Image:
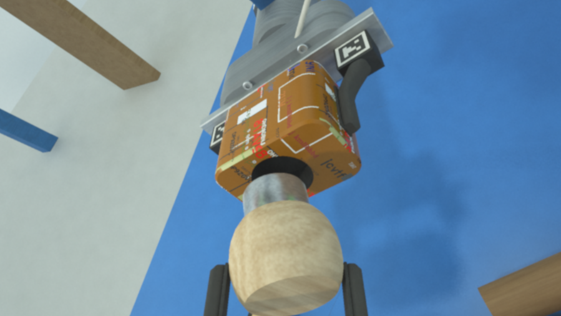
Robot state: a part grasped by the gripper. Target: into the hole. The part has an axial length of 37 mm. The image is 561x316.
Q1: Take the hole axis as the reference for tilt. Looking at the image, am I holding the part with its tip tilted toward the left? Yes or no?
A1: Yes
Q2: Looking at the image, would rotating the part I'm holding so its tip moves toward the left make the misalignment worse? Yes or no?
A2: Yes
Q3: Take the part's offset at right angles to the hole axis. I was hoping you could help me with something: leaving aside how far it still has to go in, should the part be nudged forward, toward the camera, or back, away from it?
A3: back
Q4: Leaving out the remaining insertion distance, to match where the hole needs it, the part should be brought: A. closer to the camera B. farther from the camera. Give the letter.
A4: B
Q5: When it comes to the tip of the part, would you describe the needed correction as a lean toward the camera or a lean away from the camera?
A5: Away
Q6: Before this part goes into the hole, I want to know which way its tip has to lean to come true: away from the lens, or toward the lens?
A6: Away from the lens
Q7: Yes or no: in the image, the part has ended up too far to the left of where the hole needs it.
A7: Yes
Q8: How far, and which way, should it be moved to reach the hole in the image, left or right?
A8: 2.8 mm right
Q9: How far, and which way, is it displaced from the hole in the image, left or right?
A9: 2.8 mm left
